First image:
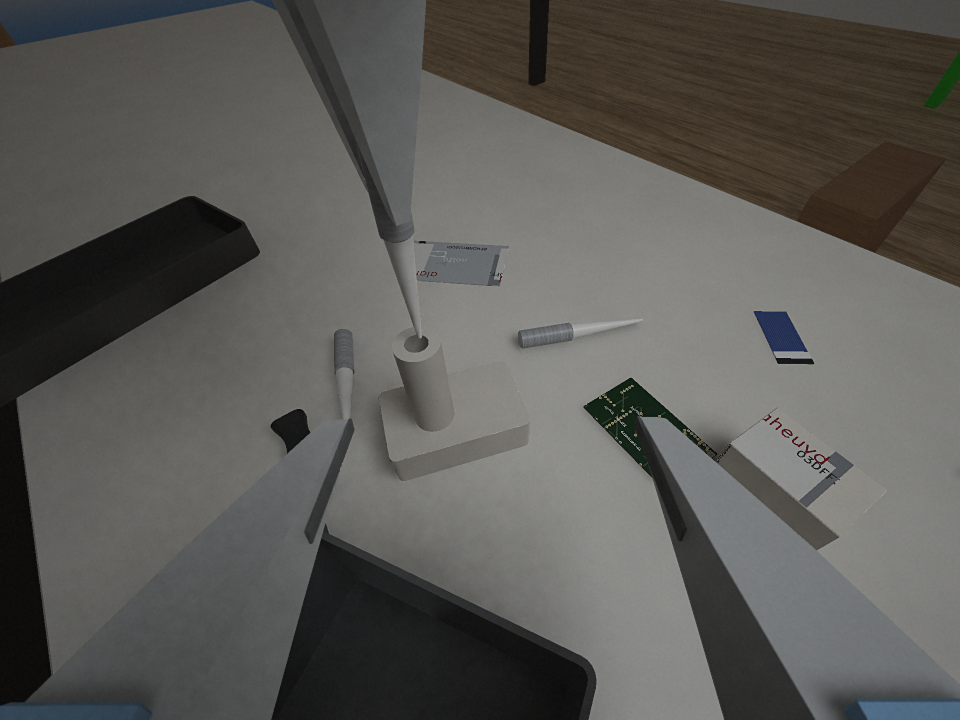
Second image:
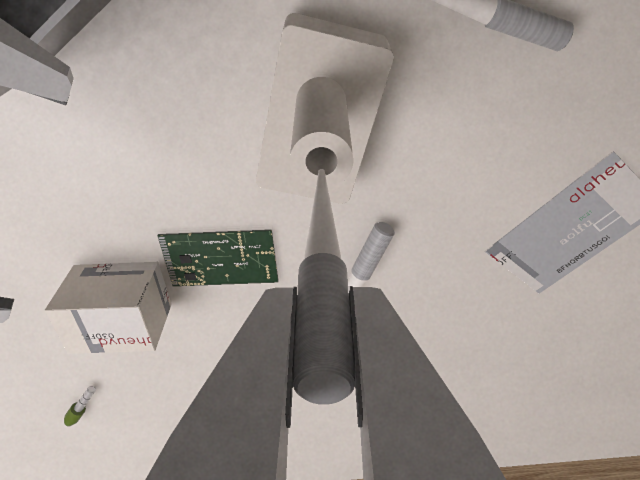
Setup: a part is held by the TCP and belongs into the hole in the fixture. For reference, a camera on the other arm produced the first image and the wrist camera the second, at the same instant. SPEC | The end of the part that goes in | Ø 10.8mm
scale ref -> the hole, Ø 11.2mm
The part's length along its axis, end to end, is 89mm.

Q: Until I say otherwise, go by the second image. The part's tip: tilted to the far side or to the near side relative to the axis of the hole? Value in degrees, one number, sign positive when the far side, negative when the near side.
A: -1
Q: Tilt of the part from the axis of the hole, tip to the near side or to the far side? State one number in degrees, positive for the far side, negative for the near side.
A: -1
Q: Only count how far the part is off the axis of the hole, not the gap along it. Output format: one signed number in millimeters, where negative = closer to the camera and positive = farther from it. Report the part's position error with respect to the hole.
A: 2.2
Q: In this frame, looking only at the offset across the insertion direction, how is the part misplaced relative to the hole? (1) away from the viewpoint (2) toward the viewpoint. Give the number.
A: 1
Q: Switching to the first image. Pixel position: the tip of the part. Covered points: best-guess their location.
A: (419, 336)
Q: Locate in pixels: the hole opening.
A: (416, 343)
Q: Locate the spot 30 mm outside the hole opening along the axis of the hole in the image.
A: (403, 292)
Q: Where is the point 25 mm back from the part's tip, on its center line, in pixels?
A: (410, 293)
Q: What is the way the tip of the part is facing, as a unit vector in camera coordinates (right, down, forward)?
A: [0.03, 0.64, 0.77]
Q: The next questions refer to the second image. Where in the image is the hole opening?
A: (321, 161)
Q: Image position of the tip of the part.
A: (321, 171)
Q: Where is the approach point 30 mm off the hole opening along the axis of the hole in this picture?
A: (321, 207)
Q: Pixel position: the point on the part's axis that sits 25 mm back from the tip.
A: (322, 212)
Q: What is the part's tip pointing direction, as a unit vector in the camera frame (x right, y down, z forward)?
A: [0.00, -0.61, 0.80]
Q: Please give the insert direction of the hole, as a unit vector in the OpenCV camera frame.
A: [0.00, -0.59, 0.81]
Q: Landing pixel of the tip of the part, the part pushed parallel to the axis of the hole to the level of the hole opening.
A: (321, 167)
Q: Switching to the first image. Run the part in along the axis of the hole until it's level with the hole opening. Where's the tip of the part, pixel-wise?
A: (420, 341)
